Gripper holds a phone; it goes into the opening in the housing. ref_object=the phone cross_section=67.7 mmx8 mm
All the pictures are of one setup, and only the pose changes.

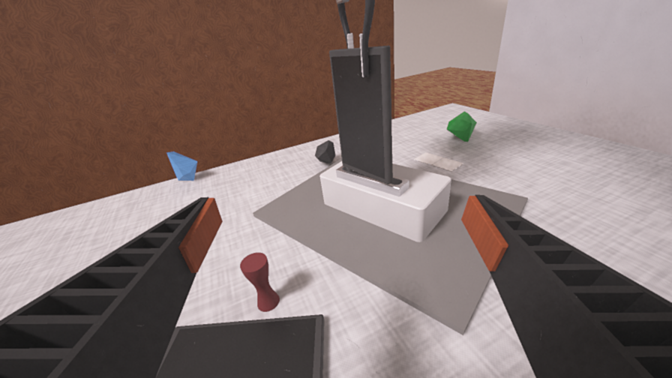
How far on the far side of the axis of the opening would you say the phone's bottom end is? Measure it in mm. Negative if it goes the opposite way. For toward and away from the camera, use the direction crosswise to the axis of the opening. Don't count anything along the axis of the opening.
-4.8

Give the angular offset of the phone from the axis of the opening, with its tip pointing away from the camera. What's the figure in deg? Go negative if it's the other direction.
-2
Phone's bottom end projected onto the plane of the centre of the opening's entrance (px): (365, 177)

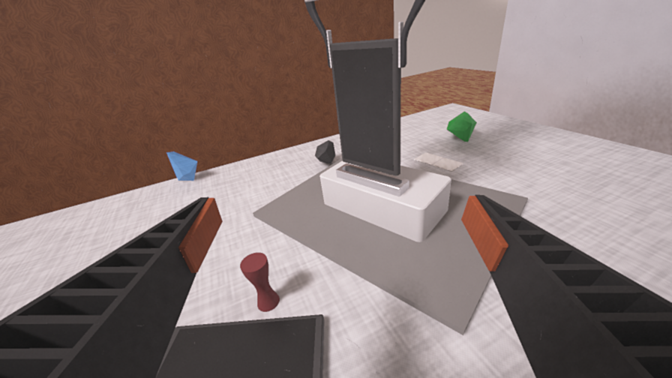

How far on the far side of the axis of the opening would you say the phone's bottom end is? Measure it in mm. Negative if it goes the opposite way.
0.0

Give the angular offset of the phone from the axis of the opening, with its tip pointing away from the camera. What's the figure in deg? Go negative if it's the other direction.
0
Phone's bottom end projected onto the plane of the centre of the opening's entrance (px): (370, 174)

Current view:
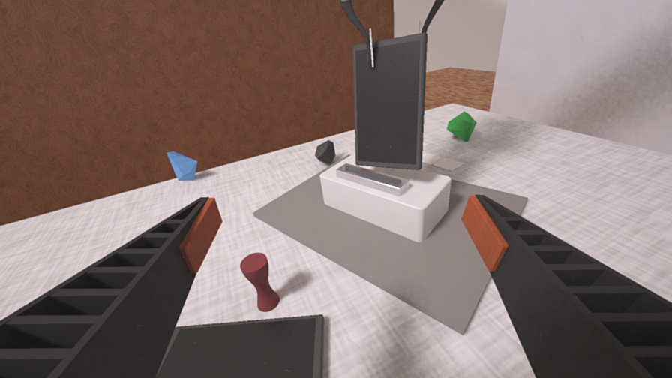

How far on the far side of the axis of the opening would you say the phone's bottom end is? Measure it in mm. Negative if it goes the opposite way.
-4.0

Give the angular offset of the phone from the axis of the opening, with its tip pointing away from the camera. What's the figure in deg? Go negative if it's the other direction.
-16
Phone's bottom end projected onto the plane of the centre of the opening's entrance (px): (387, 175)

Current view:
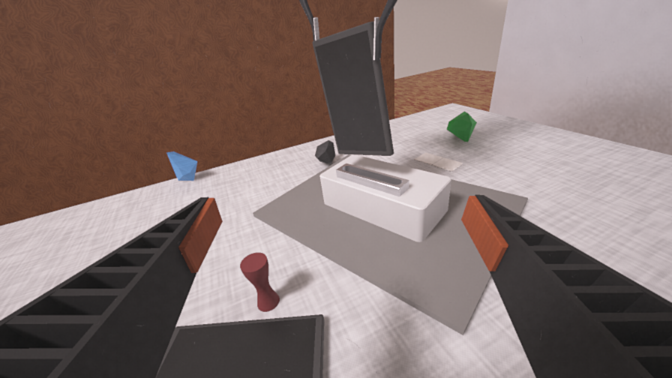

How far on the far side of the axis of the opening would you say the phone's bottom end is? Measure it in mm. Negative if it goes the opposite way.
13.8

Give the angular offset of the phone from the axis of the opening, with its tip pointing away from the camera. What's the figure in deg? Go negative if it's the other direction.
-6
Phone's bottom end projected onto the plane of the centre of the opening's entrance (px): (365, 168)
